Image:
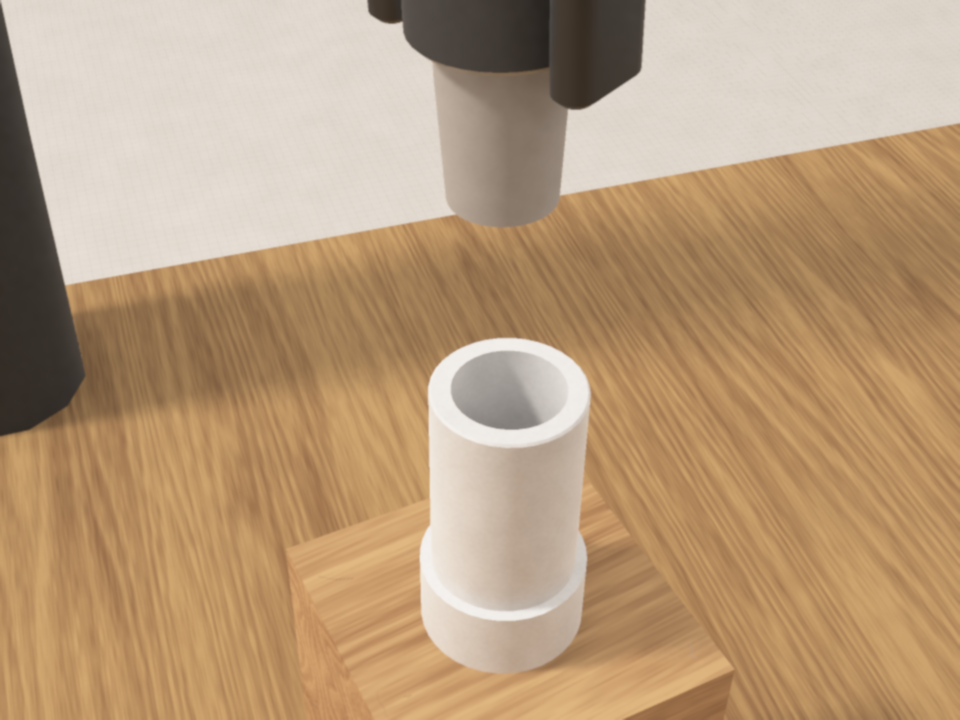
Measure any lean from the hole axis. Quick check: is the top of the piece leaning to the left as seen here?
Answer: Yes.
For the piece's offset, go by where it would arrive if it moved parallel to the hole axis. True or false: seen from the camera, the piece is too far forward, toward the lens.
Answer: False
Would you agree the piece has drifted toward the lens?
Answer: No
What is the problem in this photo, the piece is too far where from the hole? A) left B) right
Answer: A
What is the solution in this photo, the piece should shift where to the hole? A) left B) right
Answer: B
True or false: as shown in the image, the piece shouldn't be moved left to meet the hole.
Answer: True
